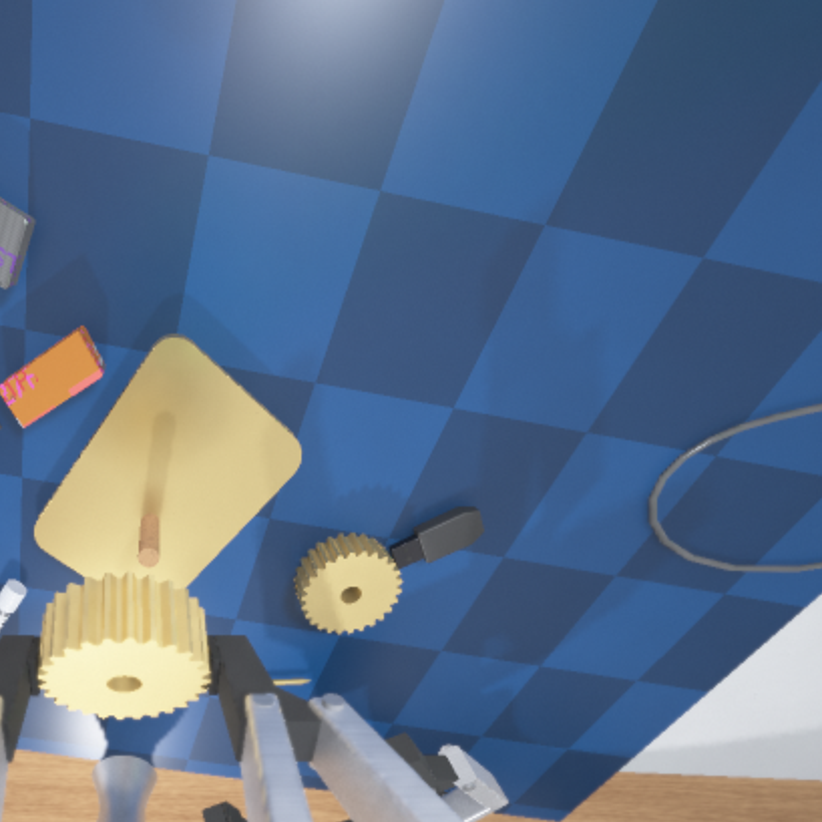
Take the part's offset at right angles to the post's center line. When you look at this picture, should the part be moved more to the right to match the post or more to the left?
right
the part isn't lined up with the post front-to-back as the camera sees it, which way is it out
forward, toward the camera
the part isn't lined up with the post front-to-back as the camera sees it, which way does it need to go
back, away from the camera
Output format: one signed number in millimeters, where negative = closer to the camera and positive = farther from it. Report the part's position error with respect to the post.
-17.0
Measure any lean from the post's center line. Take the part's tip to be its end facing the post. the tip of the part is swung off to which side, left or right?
left
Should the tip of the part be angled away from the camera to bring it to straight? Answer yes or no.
yes
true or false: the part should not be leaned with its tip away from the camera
false
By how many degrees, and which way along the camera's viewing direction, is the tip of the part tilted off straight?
20.9° toward the camera
